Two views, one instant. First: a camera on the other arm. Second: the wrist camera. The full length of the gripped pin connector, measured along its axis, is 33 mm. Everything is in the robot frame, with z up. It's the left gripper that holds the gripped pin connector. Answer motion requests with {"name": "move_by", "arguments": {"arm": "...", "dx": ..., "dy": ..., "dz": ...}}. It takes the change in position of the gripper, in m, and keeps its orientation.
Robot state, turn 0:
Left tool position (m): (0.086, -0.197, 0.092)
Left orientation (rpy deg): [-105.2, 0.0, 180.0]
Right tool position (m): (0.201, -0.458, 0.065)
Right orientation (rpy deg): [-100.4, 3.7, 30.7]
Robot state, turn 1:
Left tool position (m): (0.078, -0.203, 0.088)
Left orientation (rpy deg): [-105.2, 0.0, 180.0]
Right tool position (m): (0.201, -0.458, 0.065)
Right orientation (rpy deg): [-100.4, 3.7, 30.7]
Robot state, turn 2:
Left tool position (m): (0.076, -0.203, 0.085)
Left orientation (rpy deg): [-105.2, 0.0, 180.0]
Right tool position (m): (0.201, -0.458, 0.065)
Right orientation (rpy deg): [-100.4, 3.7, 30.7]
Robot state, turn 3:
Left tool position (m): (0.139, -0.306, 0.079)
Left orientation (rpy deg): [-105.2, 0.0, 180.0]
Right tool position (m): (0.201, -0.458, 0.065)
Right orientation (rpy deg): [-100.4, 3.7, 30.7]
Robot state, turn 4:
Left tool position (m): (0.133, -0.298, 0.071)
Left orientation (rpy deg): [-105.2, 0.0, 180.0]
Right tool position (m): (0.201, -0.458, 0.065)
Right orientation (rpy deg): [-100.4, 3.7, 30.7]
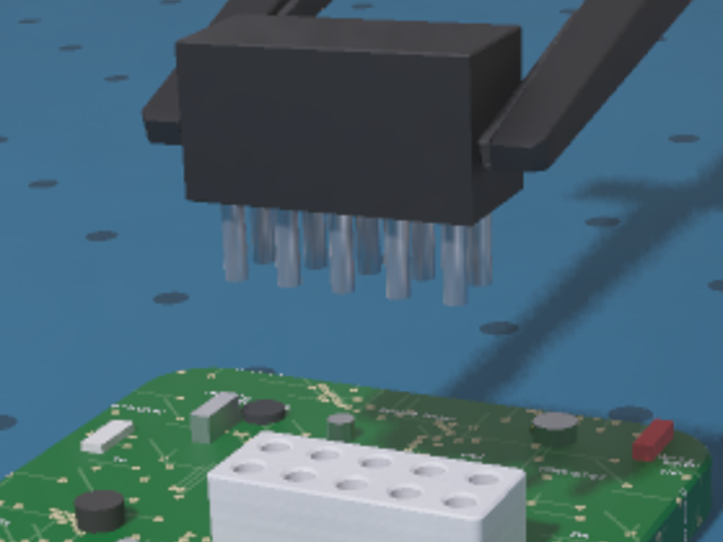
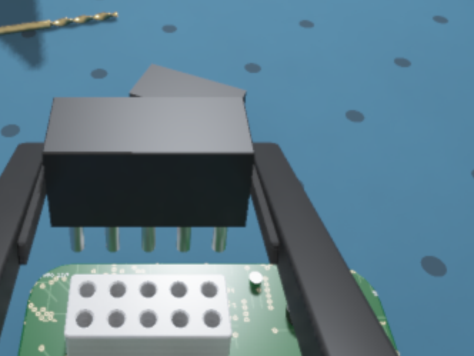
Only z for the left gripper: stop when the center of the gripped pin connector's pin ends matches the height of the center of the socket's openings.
{"name": "move_by", "arguments": {"arm": "left", "dx": 0.000, "dy": 0.000, "dz": -0.028}}

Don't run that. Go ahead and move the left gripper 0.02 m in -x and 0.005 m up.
{"name": "move_by", "arguments": {"arm": "left", "dx": -0.020, "dy": 0.000, "dz": 0.005}}

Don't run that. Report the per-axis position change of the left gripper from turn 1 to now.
(0.055, -0.095, -0.017)
